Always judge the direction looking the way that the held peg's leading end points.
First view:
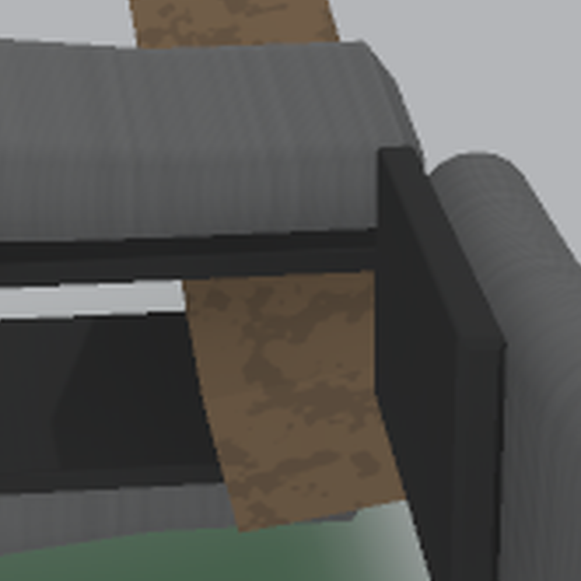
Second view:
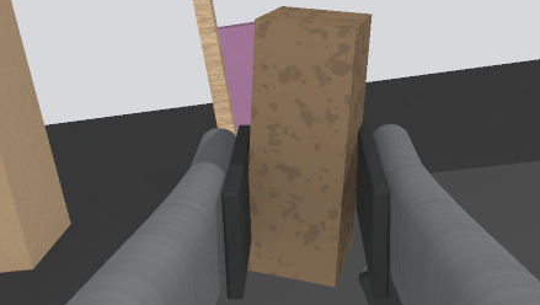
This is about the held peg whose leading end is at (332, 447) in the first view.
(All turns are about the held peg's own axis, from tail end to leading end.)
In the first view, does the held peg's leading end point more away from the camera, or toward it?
Toward
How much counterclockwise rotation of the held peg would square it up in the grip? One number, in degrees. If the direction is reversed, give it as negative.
14
